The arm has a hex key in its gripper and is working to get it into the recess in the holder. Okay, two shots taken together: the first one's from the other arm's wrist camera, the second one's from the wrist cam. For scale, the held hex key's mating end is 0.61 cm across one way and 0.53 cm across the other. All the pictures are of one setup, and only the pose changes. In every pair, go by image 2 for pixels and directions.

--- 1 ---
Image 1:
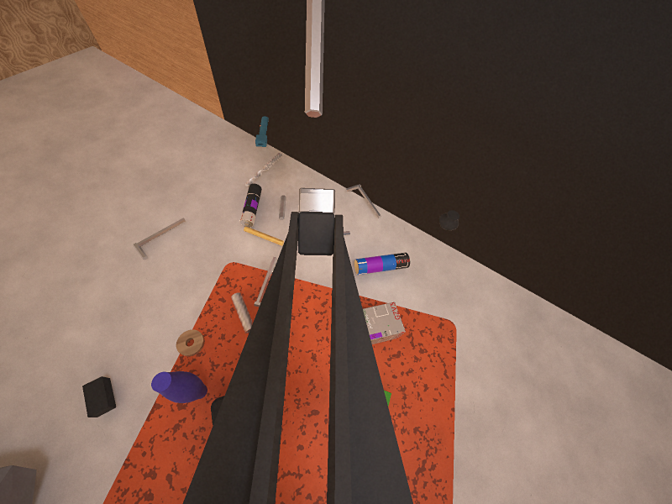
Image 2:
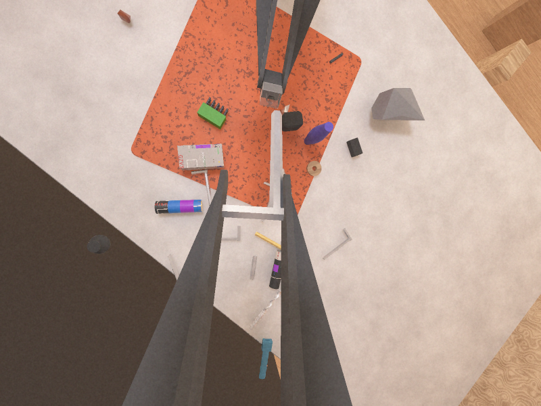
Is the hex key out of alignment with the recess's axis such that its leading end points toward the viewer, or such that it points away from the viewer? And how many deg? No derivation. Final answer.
0 degrees

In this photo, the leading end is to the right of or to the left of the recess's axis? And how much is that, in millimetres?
4 mm right

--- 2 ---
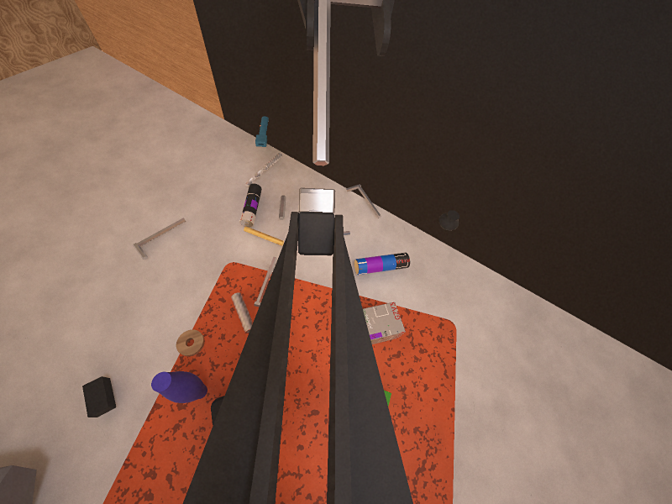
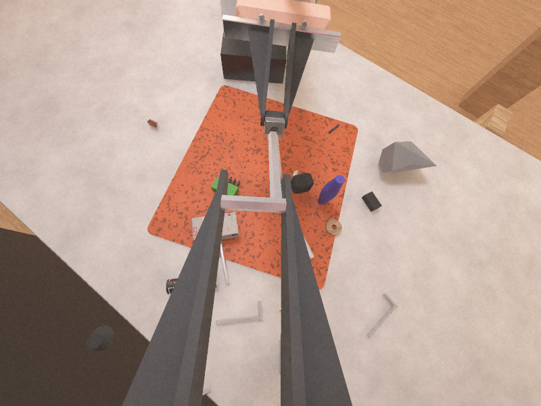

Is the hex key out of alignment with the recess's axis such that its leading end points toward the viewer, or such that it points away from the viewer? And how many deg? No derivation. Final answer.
3 degrees toward

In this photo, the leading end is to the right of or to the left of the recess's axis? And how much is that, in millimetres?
1 mm left

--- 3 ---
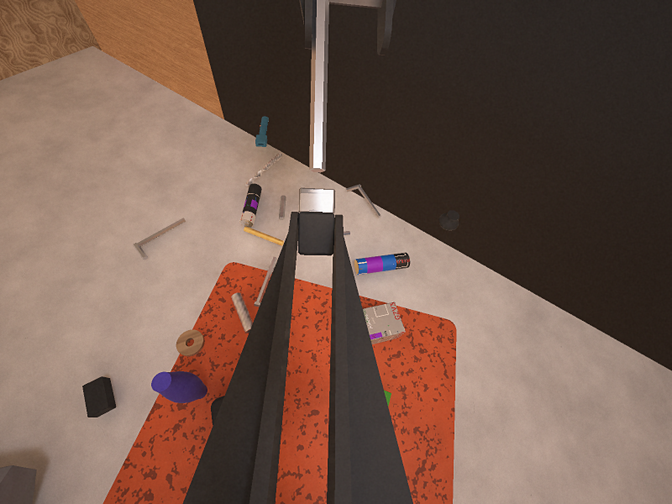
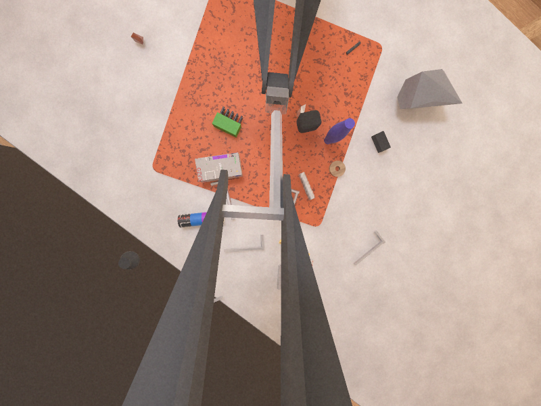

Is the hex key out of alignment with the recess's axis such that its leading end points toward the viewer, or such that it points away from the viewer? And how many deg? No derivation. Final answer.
0 degrees

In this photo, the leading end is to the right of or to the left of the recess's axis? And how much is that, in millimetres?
0 mm

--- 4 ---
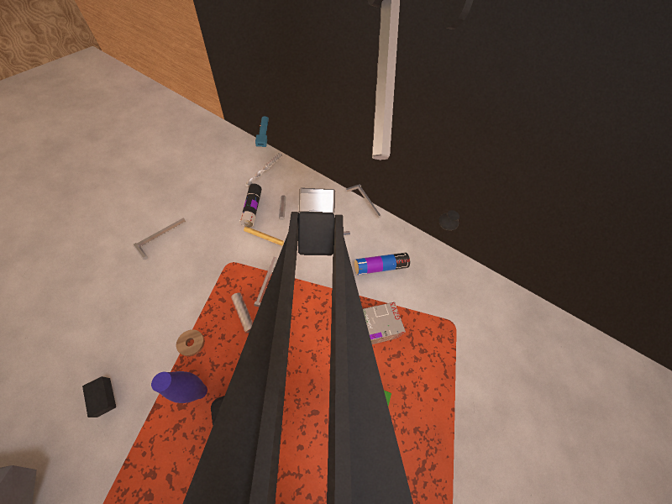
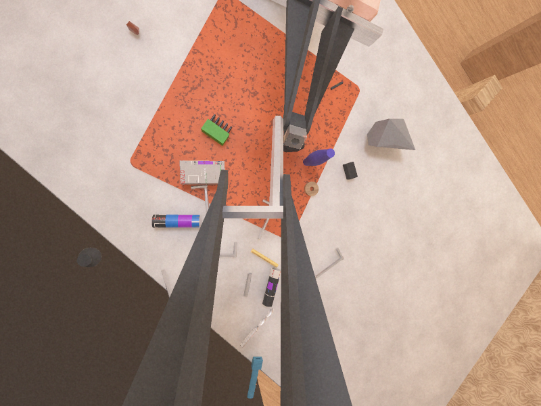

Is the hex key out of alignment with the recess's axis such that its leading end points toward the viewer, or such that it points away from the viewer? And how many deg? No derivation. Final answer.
3 degrees away

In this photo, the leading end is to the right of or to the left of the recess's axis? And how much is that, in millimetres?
10 mm left

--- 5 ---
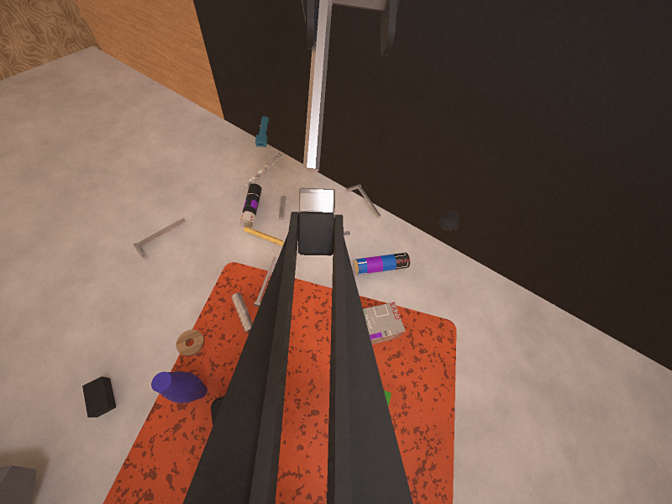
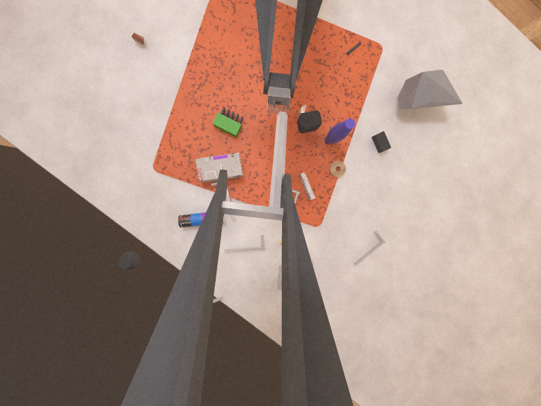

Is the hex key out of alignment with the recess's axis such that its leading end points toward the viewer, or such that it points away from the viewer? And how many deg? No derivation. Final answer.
1 degree away

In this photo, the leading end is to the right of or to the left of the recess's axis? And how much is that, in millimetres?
2 mm right

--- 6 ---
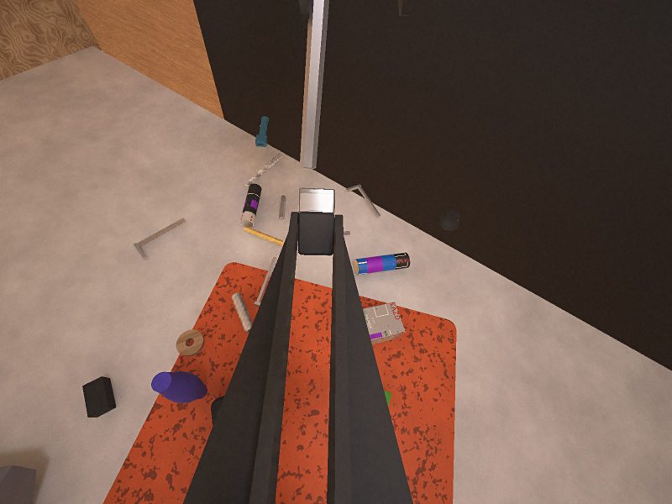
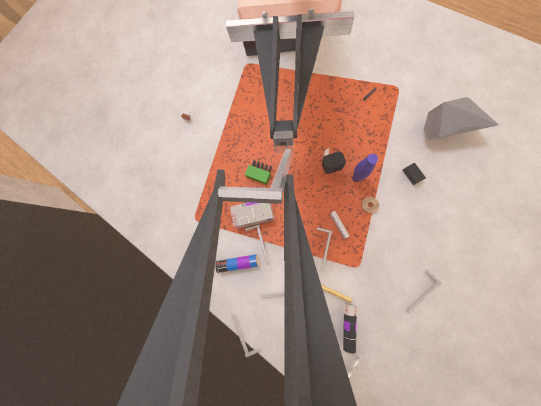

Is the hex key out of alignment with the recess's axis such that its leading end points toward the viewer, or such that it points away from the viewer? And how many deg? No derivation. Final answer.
20 degrees away

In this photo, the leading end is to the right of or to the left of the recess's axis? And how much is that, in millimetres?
4 mm right
